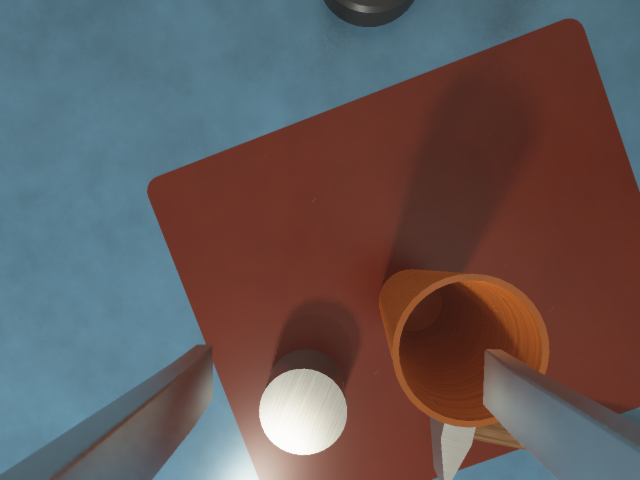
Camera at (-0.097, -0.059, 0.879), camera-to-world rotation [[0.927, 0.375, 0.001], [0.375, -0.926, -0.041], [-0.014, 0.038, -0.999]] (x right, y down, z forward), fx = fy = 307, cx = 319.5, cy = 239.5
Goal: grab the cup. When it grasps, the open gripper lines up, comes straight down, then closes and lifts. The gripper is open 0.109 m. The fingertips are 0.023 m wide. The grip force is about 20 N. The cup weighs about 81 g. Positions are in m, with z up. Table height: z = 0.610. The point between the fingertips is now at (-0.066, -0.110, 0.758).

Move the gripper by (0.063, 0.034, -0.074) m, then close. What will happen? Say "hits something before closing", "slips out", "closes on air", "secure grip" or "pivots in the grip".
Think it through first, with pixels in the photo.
Open fingertips: (364, 307) and (536, 310)
Their height above the table: 0.074 m
Way in: clear.
The fingers overlap it by 0.035 m from their tips.
Width at the pads: 0.077 m
Once gripped, the pads press on it about 5° from head-on.
Weight: about 81 g
Center of mass: (432, 319), 0.014 m horizontally from the middle of where it's gripped
The pads can hold that.
Answer: secure grip

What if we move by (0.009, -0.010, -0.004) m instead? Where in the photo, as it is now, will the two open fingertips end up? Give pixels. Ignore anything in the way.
(227, 396) and (488, 401)

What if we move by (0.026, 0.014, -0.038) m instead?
(293, 332) and (501, 335)

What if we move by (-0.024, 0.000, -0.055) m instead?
(209, 313) and (396, 316)

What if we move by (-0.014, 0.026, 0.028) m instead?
(170, 321) and (523, 326)

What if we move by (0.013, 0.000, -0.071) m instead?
(271, 327) and (443, 330)

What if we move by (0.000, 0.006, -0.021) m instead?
(233, 340) and (465, 344)

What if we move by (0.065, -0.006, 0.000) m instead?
(356, 446) and (629, 451)
